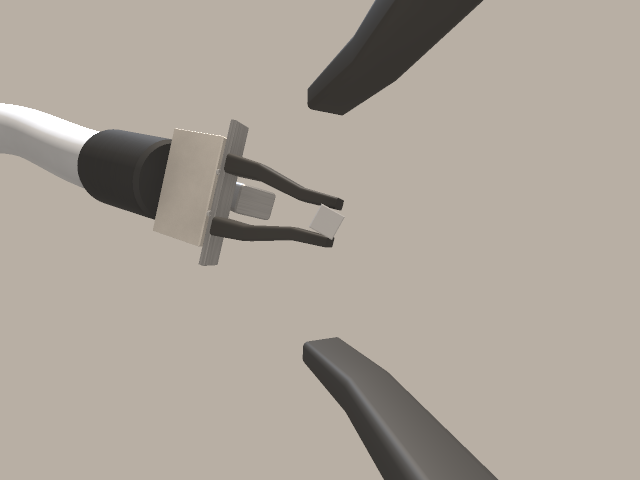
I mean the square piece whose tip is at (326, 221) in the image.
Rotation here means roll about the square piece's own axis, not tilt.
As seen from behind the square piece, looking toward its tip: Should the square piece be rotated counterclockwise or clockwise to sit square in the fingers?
clockwise
